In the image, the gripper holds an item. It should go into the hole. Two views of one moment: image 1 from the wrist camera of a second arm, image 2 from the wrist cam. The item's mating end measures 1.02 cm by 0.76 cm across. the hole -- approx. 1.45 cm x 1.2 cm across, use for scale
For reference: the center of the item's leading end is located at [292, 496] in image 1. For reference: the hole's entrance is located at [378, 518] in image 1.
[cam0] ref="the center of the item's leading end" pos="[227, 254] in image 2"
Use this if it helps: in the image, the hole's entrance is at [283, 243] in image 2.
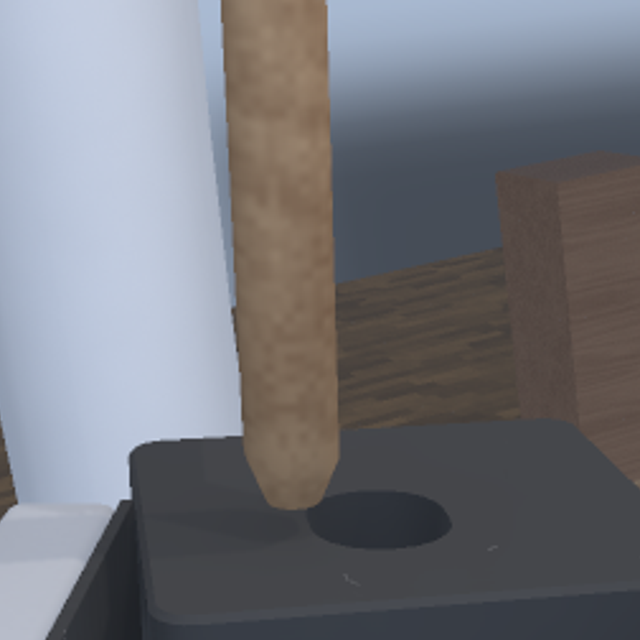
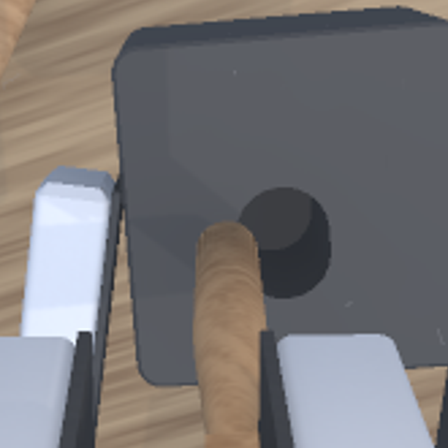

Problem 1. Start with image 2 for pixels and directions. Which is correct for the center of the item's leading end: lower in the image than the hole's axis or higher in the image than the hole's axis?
lower
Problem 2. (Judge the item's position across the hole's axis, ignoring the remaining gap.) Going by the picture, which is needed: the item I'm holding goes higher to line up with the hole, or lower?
higher
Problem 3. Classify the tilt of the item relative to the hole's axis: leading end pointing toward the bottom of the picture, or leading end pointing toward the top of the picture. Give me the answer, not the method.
up
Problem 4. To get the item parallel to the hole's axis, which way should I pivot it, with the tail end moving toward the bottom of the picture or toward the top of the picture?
up
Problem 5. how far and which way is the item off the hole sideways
7.3 mm left
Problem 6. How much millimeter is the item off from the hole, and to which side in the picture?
7.3 mm to the left
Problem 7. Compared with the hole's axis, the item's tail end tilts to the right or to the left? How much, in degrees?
1° left
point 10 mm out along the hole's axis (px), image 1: [377, 405]
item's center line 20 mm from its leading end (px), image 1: [283, 258]
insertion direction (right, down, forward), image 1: [0.00, 0.94, 0.34]
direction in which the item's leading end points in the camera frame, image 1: [0.01, 0.93, 0.38]
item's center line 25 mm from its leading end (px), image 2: [229, 301]
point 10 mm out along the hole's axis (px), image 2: [288, 257]
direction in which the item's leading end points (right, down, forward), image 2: [0.04, -0.25, 0.97]
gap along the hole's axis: 2.6 mm
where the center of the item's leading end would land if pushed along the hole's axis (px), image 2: [226, 250]
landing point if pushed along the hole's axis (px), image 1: [293, 525]
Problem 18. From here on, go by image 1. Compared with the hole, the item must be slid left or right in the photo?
Right
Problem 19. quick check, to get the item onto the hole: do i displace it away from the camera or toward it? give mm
away from the camera, 1.5 mm
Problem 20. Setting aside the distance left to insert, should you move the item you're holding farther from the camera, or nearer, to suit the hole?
Farther
